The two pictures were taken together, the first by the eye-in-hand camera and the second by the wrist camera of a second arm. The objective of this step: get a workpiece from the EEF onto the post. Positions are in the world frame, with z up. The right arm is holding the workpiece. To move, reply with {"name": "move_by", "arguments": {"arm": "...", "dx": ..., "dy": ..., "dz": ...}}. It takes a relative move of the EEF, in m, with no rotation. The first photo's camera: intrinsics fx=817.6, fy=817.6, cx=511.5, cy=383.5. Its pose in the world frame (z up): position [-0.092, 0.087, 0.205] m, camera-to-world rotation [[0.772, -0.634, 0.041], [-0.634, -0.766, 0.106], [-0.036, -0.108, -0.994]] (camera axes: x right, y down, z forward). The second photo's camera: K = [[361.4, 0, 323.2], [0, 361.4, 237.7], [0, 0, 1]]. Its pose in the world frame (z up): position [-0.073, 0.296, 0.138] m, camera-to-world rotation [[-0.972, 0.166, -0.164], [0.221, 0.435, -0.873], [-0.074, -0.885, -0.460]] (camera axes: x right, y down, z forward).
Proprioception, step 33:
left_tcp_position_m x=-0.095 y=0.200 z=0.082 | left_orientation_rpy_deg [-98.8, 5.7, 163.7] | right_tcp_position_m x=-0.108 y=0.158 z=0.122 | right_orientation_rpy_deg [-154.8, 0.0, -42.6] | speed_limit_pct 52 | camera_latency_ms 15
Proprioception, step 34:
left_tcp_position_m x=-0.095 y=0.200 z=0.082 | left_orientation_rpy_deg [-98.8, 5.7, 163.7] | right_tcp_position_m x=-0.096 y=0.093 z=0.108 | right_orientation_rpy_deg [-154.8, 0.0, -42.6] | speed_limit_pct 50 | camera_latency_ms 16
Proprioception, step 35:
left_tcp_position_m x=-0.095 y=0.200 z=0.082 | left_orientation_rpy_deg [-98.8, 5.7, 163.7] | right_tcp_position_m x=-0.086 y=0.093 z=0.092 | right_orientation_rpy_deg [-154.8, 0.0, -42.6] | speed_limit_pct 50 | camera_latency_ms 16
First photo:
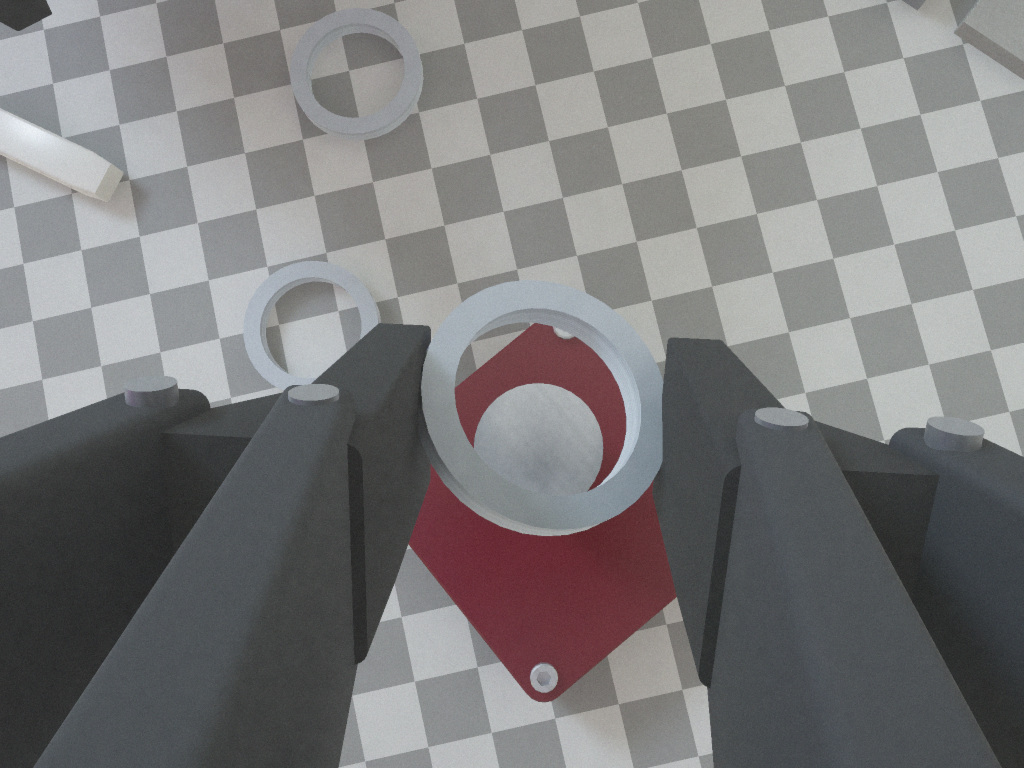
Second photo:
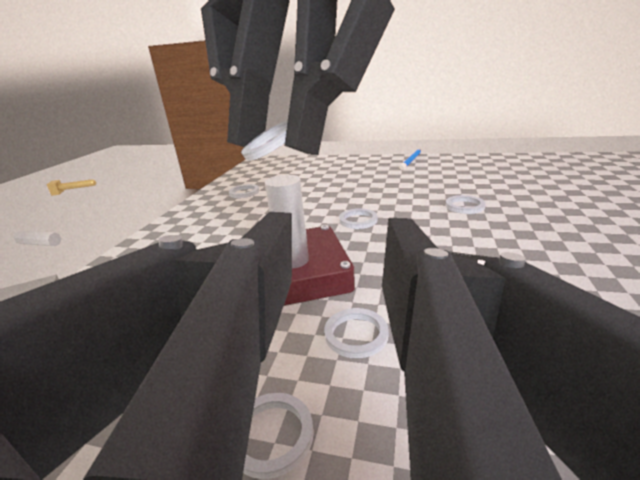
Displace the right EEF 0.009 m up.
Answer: {"name": "move_by", "arguments": {"arm": "right", "dx": 0.000, "dy": 0.000, "dz": 0.009}}
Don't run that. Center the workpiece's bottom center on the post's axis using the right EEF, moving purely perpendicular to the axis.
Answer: {"name": "move_by", "arguments": {"arm": "right", "dx": -0.003, "dy": -0.003, "dz": 0.000}}
